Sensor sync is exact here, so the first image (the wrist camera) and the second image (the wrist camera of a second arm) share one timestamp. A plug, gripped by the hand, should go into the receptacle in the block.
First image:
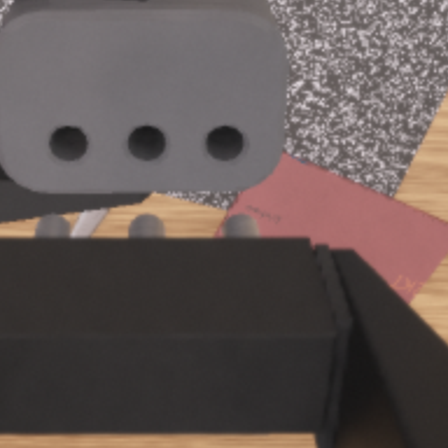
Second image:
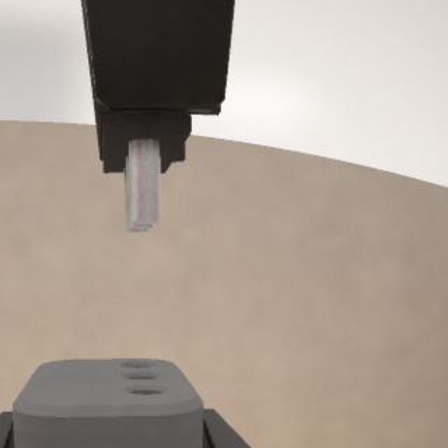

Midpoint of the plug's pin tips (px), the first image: (146, 229)
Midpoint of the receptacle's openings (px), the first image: (146, 145)
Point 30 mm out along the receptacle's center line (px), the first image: (146, 243)
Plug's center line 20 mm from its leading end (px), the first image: (147, 317)
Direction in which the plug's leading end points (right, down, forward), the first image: [0.00, -0.54, 0.84]
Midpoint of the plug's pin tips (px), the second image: (140, 227)
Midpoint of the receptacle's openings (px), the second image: (141, 375)
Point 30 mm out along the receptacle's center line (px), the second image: (140, 208)
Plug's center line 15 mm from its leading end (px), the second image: (139, 145)
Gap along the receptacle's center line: 26.6 mm
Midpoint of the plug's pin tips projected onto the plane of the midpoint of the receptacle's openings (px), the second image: (141, 375)
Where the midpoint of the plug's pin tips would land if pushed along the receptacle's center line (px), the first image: (146, 145)
